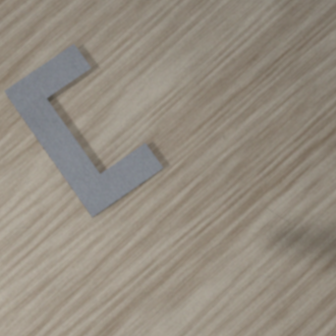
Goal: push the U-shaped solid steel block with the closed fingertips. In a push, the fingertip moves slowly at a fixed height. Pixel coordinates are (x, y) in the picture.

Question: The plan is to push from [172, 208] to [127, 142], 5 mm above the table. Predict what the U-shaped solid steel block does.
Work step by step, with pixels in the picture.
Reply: In the picture, it goes mostly up.
The center of mass is at [75, 136].
The push's line passes right of the center of mass.
Pushing up, right of the center of mass, turns it counterclockwise.
Answer: It slides, and turns counterclockwise by about 15° (seen from above).
